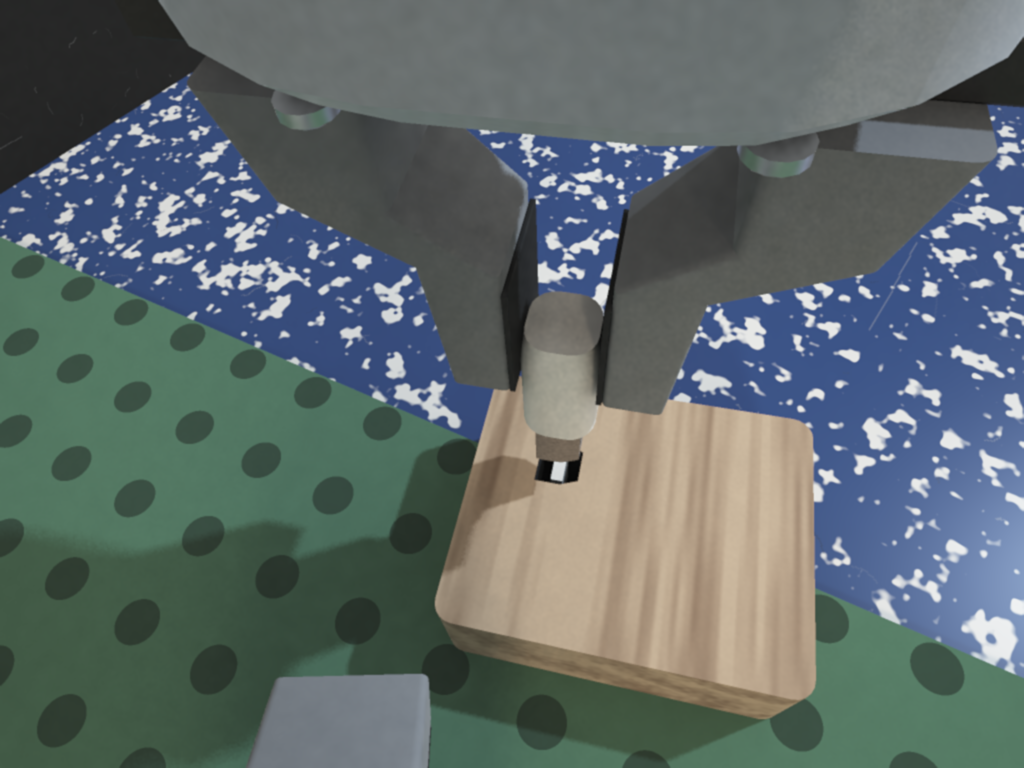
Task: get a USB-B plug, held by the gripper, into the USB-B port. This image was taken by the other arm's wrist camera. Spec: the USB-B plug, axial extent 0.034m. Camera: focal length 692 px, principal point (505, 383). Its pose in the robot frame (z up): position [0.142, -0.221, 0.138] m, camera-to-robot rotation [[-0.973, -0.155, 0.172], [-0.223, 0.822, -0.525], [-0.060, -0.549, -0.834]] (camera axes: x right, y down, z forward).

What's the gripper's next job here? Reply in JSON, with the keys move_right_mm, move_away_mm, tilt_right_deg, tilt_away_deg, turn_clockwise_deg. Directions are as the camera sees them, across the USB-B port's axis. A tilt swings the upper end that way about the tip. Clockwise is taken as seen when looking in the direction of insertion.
{"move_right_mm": -0.2, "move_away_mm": 0.3, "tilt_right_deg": 0, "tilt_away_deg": 0, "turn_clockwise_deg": 0}
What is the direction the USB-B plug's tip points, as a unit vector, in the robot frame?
[0.00, 0.00, -1.00]
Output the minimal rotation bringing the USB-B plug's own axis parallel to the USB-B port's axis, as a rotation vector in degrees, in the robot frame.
[0, 0, 0]
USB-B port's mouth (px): (559, 463)
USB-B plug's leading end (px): (560, 442)
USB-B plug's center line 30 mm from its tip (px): (563, 341)
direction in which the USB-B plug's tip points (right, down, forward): [0.06, 0.55, 0.83]
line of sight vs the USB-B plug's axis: 28 deg
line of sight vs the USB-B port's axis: 27 deg
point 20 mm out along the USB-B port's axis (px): (560, 407)
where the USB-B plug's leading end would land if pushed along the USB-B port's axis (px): (560, 464)
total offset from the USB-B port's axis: 0.3 mm
